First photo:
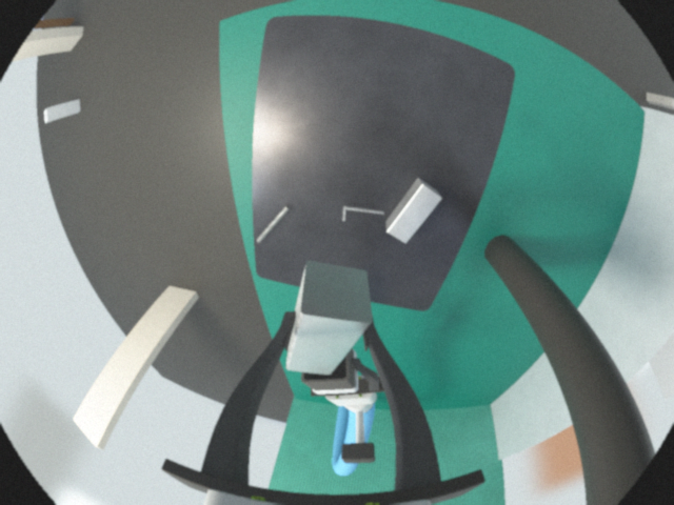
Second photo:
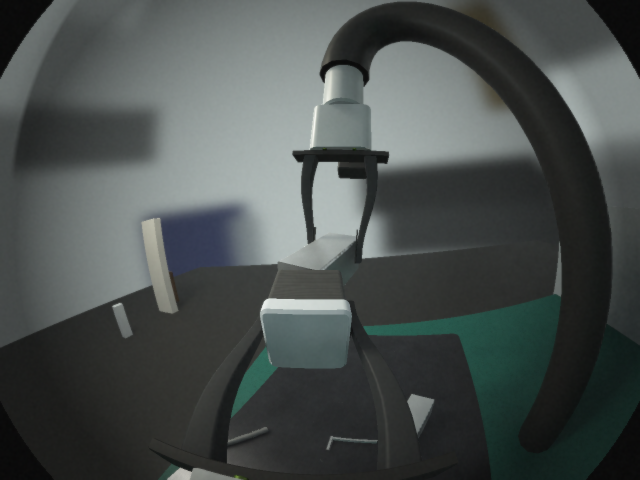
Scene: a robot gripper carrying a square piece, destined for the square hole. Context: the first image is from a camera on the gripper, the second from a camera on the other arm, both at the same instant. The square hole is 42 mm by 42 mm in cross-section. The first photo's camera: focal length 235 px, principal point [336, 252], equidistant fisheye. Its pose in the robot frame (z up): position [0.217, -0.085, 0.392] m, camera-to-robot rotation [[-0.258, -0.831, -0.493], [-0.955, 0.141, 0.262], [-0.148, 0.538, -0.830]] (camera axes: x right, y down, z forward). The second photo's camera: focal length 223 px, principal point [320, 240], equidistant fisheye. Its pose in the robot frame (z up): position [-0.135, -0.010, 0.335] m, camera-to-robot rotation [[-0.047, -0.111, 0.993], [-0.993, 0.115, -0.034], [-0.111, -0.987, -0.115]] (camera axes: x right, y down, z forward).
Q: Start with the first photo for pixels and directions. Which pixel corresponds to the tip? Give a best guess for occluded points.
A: [310, 352]

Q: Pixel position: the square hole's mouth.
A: [324, 359]

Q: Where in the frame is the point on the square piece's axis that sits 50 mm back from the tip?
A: [320, 328]

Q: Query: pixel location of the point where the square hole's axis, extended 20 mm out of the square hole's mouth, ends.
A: [319, 352]

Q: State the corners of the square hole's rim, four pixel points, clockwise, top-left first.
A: [305, 342], [345, 338], [346, 378], [303, 380]

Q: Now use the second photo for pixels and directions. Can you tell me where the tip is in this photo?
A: [298, 288]

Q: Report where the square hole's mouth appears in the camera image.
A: [309, 296]

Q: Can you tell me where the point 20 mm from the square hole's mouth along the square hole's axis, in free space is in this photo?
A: [310, 283]

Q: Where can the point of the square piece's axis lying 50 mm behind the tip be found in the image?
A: [324, 266]

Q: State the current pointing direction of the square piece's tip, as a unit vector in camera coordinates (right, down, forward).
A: [-0.46, 0.27, -0.85]

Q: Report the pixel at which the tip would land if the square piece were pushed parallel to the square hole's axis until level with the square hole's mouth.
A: [296, 299]

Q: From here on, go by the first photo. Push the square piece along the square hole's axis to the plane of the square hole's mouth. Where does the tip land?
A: [315, 357]

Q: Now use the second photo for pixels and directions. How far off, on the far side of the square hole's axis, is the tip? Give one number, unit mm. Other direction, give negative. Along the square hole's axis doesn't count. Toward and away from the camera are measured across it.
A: 4

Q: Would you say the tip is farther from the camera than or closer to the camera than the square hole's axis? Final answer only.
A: farther

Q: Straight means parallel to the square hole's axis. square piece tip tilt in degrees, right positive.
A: -27

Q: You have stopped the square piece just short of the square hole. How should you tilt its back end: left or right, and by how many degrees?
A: Left, 27°

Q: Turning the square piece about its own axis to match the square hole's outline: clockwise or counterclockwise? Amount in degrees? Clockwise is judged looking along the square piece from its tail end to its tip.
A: 0°

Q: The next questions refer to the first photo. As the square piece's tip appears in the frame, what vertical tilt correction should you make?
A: Tip tilted up

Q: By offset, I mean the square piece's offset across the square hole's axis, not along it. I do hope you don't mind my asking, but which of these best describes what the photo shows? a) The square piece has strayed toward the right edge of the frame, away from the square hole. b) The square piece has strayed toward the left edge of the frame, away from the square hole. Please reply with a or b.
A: b

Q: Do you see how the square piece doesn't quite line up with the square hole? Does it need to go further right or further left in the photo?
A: It needs to go further right.
